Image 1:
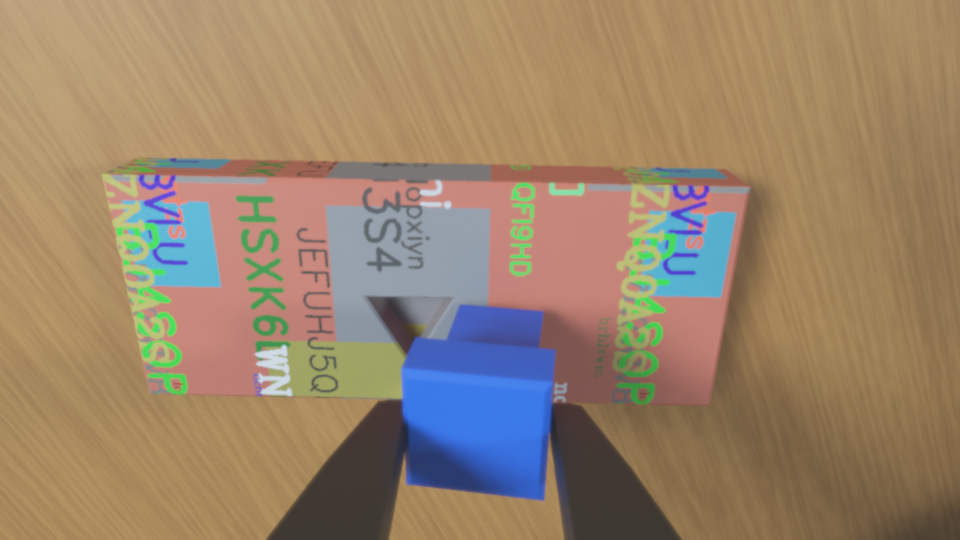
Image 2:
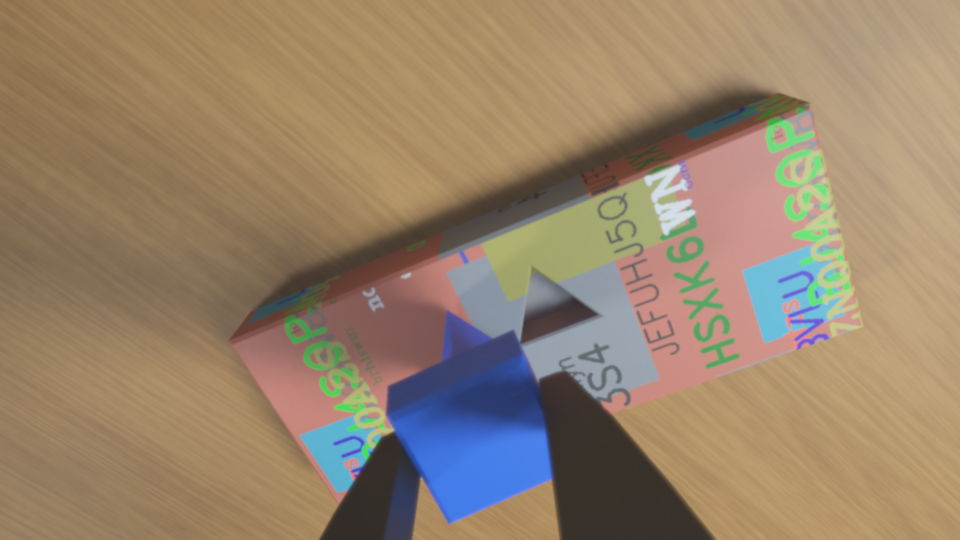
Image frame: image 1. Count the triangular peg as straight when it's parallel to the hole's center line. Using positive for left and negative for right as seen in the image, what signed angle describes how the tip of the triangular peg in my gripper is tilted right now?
-7°

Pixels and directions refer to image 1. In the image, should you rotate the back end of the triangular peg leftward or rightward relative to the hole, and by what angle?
Rightward, 7°

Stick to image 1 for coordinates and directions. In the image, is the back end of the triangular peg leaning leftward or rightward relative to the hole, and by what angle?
Leftward, 7°

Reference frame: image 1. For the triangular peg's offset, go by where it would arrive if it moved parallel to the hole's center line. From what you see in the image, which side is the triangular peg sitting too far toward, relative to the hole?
The right

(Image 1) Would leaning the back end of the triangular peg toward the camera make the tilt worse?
No

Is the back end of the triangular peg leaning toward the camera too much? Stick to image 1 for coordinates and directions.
No
